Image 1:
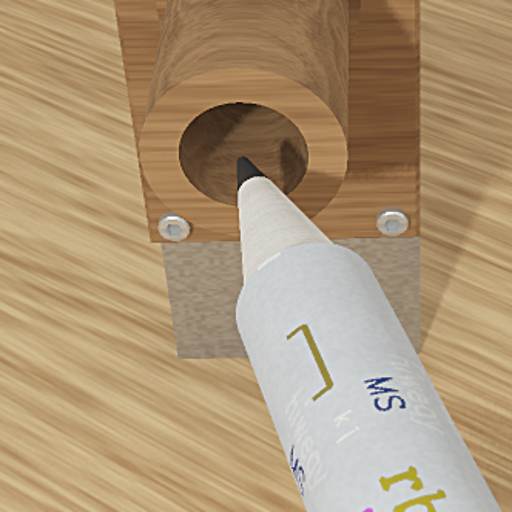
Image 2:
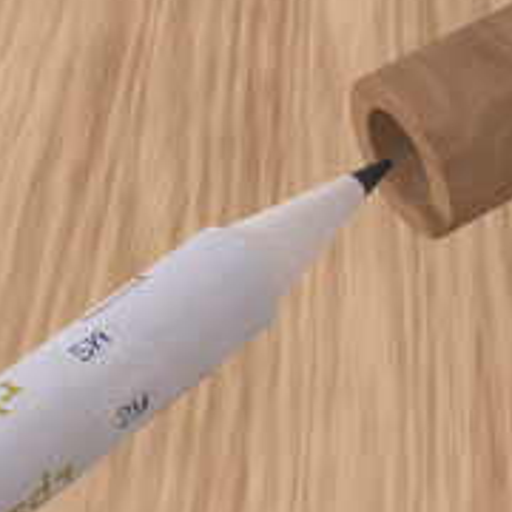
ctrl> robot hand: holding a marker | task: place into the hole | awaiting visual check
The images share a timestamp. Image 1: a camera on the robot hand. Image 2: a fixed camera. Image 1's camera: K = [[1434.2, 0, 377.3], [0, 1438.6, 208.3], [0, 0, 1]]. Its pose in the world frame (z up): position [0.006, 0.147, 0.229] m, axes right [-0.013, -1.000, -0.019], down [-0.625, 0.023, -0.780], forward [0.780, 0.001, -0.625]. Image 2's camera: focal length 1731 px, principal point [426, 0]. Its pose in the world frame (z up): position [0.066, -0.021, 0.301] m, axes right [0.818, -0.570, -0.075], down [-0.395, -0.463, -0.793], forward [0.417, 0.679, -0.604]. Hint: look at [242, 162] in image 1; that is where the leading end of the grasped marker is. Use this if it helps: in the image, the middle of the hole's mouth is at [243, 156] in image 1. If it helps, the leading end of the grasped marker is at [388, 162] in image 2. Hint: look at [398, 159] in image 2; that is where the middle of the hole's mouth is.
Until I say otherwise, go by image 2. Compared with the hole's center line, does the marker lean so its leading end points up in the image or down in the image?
up

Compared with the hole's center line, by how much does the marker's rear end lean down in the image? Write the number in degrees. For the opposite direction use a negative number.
7.5

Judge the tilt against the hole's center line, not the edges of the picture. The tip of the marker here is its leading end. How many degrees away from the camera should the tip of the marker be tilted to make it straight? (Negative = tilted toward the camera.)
-16.1°

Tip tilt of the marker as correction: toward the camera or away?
As correction, the tip should be tilted 16.1° toward the camera.
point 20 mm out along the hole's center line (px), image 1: [234, 245]
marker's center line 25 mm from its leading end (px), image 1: [284, 254]
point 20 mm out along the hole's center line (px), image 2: [296, 212]
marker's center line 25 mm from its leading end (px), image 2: [287, 238]
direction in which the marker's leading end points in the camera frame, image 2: [0.63, -0.42, 0.66]
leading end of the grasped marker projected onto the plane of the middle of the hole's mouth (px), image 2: [398, 157]
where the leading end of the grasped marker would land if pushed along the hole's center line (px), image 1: [243, 154]
